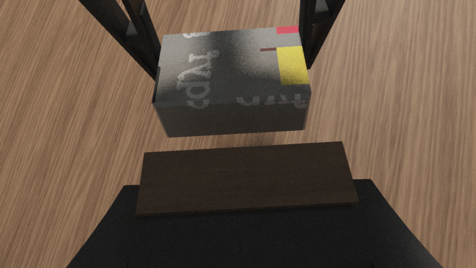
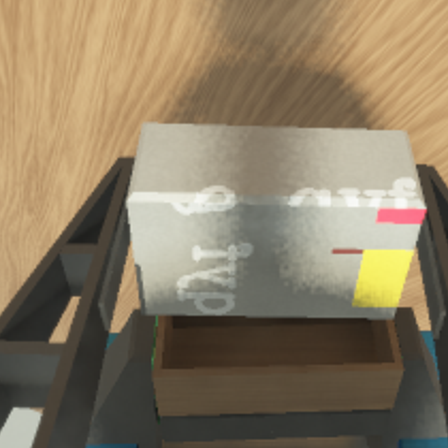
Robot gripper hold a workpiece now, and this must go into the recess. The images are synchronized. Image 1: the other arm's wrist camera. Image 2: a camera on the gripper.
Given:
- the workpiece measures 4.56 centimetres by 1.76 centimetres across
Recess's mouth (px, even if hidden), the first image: [243, 167]
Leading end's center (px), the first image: [233, 119]
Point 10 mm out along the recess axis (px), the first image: [242, 137]
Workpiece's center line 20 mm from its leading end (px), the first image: [232, 72]
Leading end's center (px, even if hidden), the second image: [267, 278]
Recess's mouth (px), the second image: [276, 324]
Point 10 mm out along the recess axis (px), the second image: [278, 296]
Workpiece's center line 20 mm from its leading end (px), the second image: [273, 209]
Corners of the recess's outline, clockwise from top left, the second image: [168, 289], [379, 285], [394, 362], [161, 369]
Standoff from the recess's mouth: 17 mm
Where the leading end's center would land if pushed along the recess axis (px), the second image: [265, 327]
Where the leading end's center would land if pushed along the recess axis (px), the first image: [235, 167]
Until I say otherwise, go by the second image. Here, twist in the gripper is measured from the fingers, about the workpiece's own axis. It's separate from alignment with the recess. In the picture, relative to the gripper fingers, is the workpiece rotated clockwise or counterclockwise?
It's rotated counterclockwise.
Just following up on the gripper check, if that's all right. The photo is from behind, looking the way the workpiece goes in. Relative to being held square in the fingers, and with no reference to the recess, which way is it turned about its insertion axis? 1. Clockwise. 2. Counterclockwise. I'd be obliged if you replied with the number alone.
2
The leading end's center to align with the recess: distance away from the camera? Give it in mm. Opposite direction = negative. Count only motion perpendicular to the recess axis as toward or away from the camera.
1
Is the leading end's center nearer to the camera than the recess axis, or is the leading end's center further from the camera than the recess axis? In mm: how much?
1 mm nearer
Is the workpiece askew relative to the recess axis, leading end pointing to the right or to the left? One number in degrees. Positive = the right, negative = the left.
-1
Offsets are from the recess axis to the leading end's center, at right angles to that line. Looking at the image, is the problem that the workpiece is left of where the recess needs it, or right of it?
It's left of it.
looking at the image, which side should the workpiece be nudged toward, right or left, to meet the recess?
right
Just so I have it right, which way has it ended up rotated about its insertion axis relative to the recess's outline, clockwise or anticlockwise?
Clockwise
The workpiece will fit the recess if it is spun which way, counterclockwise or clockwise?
counterclockwise
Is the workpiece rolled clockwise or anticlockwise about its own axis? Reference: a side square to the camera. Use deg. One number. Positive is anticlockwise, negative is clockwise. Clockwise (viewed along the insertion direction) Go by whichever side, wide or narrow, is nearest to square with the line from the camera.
4
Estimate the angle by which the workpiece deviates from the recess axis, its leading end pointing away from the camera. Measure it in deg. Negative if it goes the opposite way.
0
